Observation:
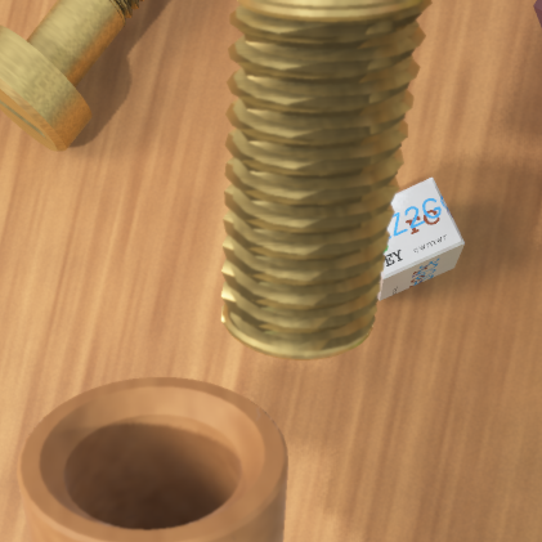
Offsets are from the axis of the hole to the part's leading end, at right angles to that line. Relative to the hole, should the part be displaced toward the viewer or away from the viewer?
Toward the viewer

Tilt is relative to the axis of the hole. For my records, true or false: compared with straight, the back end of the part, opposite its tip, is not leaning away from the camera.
True

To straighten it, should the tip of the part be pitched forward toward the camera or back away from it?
The tip should be pitched forward toward the camera.

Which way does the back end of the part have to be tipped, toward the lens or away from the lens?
Away from the lens

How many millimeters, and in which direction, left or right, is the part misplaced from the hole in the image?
14 mm, right

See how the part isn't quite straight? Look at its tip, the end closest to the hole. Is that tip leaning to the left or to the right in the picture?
Left
